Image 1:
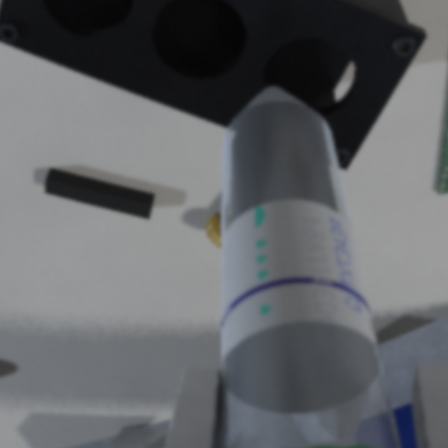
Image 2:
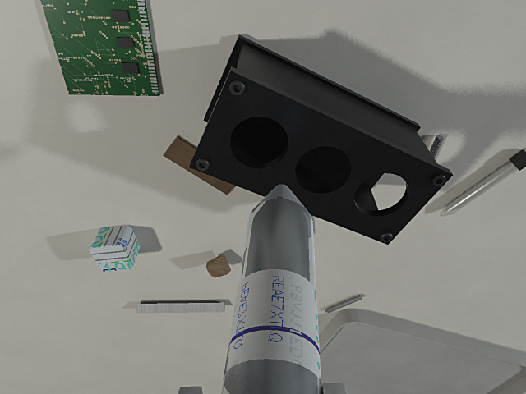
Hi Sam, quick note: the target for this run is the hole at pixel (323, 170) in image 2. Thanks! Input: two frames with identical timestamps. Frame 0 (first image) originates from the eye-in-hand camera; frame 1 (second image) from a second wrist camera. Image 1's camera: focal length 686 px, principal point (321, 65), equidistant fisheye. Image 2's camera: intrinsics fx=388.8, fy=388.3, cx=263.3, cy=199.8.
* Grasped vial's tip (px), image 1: (272, 97)
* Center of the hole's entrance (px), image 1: (199, 37)
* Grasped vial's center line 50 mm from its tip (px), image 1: (285, 218)
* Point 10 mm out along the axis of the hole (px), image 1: (195, 52)
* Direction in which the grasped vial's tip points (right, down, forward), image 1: [-0.11, -0.47, 0.88]
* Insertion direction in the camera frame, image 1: [-0.05, -0.48, 0.88]
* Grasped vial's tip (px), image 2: (281, 190)
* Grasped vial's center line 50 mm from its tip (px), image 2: (277, 273)
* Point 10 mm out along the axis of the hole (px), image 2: (325, 181)
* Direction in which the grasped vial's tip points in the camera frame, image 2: [0.07, -0.61, 0.79]
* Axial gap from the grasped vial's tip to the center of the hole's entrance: 25.8 mm
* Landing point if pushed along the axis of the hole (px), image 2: (280, 160)
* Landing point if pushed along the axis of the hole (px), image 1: (273, 53)
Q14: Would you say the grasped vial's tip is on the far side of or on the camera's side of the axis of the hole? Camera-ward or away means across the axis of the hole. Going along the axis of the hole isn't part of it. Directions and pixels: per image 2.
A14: Camera's side
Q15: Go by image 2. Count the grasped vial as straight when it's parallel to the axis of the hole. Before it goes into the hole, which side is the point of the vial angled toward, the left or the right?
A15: It's angled toward the right.
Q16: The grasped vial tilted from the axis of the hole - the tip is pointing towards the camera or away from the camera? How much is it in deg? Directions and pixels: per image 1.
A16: Away, 1 degree
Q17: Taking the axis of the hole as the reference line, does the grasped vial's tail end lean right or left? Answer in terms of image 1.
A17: Right
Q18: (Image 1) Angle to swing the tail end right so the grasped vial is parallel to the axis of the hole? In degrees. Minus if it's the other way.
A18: -3
